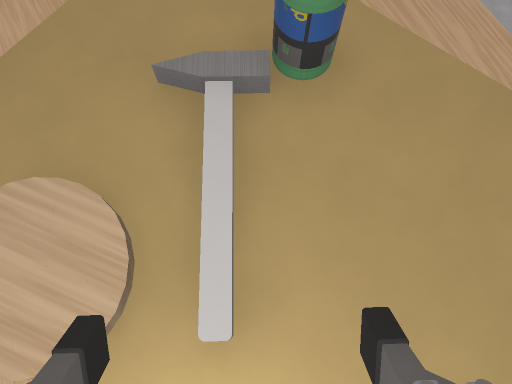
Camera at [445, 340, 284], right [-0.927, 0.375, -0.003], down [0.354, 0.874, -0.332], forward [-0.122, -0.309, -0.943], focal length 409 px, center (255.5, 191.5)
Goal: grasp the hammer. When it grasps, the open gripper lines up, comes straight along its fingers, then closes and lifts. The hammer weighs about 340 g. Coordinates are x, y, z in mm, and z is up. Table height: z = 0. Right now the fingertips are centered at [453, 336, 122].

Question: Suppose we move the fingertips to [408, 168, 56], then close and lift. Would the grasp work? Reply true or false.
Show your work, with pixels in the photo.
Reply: Open fingertips: [140, 62] and [282, 58]
Their height above the table: 56 mm
Way in: clear.
Between the pads: nothing. They close 33 mm short of it.
Answer: false

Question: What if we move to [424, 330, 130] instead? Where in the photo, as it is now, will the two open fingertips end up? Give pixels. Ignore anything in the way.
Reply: [170, 288] and [428, 281]

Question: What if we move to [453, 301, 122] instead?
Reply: [84, 251] and [320, 245]

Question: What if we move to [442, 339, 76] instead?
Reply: [163, 334] and [360, 329]
